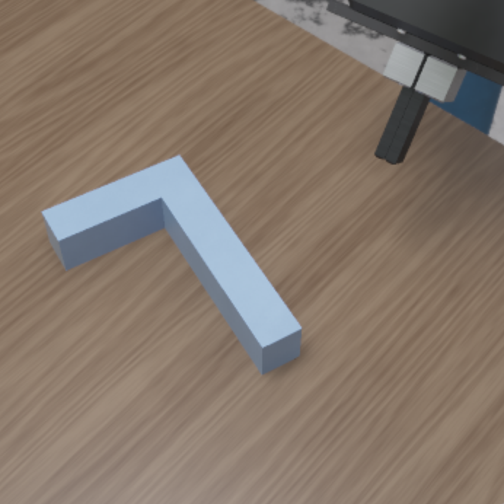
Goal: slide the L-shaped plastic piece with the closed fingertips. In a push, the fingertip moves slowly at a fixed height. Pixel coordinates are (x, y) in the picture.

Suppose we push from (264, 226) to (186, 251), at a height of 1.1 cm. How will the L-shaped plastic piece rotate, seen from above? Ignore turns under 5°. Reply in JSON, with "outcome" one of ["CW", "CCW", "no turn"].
{"outcome": "no turn"}
